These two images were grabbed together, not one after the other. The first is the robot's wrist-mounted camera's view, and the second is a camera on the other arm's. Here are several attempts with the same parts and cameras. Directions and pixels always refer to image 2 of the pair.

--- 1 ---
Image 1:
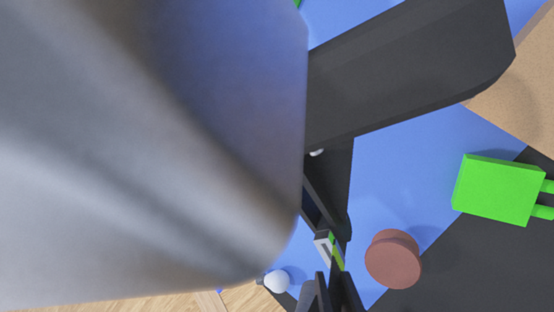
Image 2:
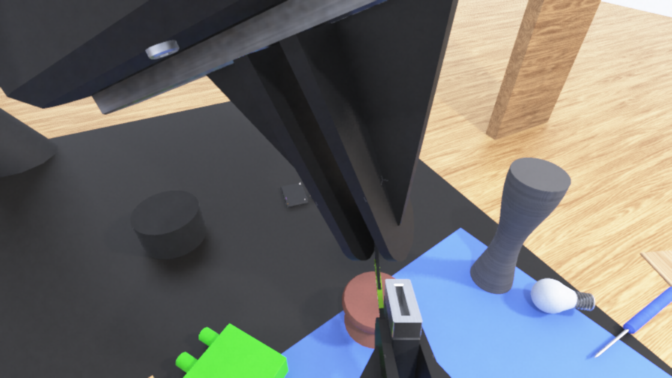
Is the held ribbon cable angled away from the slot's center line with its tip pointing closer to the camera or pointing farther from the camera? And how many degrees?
farther, 7.1°
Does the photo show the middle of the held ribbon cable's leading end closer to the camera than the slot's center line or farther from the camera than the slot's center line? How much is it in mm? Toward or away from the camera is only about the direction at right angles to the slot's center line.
closer, 3 mm
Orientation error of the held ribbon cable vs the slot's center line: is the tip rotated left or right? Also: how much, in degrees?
right, 5.5°
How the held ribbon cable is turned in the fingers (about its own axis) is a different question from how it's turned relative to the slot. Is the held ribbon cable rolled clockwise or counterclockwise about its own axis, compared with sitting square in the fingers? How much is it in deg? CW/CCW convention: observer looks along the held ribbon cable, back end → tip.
counterclockwise, 24.4°

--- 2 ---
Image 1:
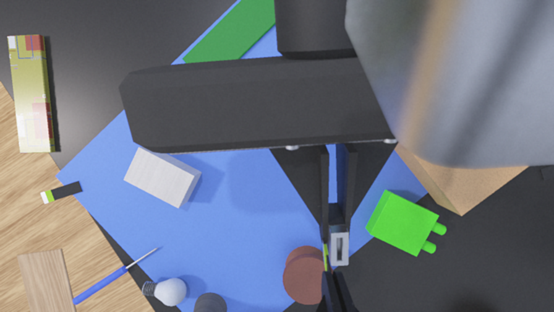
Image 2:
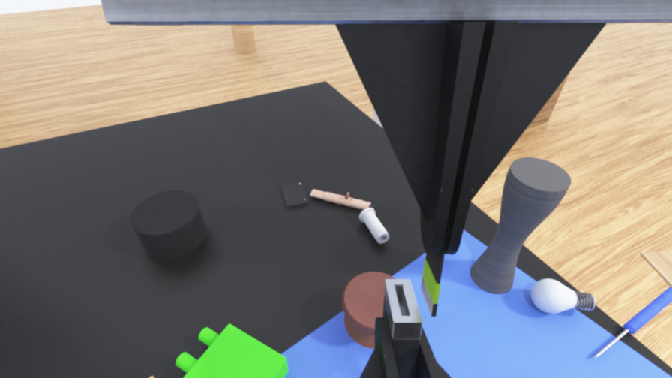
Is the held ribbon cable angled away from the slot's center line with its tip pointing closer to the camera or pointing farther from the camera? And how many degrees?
closer, 0.1°
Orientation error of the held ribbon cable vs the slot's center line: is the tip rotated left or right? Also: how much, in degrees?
left, 0.5°
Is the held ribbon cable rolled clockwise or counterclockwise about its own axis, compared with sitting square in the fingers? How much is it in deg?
counterclockwise, 5.1°
